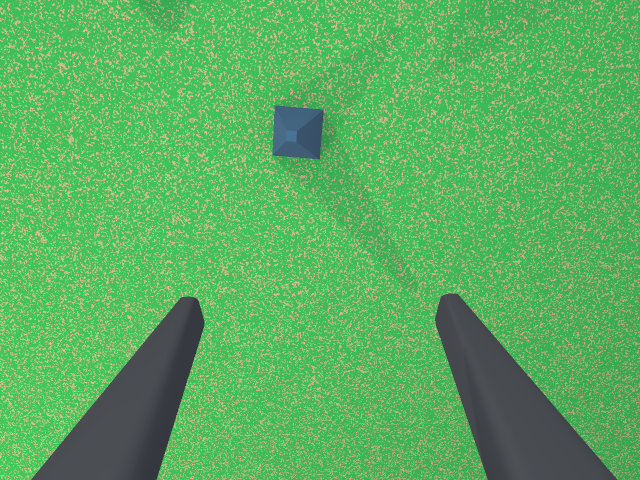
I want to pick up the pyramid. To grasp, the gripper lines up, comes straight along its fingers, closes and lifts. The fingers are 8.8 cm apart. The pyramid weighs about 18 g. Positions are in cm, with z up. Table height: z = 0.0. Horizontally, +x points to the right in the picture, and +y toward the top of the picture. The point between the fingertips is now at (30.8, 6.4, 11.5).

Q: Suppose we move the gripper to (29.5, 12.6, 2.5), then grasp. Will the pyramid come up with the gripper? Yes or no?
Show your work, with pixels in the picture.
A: Open fingertips: (216, 132) and (376, 130)
Their height above the table: 2.5 cm
Way in: clear.
The fingers overlap it by 3.2 cm from their tips.
Width at the pads: 1.9 cm
Once gripped, the pads press on it about 15° from head-on.
Weight: about 18 g
Center of mass: (296, 133)
The pads can hold that.
Answer: Yes
